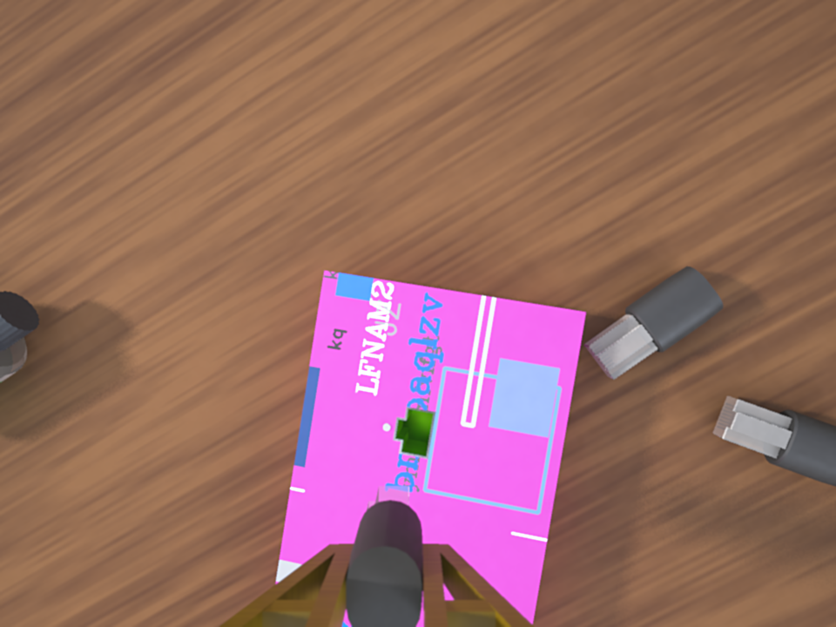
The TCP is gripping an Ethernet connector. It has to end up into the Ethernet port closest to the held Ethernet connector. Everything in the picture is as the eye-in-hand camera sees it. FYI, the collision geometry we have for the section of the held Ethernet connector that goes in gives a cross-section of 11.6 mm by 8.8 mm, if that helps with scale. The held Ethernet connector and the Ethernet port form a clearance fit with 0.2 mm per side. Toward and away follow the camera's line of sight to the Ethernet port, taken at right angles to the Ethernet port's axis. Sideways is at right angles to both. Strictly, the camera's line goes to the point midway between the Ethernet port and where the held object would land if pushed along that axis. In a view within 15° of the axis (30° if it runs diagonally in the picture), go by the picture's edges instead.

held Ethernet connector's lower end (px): (393, 512)
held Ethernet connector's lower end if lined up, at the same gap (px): (402, 464)
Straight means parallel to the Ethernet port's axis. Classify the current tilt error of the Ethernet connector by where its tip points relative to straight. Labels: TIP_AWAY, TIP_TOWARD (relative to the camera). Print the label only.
TIP_AWAY
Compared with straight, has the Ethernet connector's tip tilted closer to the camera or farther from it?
Farther from the camera.
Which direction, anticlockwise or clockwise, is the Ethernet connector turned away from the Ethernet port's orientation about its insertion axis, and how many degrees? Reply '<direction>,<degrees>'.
anticlockwise,9
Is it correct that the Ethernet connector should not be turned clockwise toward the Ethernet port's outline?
No
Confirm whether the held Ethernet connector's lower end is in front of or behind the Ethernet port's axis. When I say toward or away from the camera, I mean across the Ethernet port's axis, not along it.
behind
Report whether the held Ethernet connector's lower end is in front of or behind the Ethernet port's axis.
behind
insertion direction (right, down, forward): [0.11, -0.01, 0.99]
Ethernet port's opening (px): (417, 432)
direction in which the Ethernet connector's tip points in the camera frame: [0.00, 0.00, 1.00]
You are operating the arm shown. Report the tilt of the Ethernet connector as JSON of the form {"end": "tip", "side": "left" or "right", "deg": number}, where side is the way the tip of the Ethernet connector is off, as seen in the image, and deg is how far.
{"end": "tip", "side": "left", "deg": 5}
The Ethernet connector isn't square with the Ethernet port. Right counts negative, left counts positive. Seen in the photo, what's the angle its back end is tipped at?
-5°
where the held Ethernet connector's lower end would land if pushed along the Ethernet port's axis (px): (410, 470)
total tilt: 6°
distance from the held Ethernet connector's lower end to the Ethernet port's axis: 10.5 mm
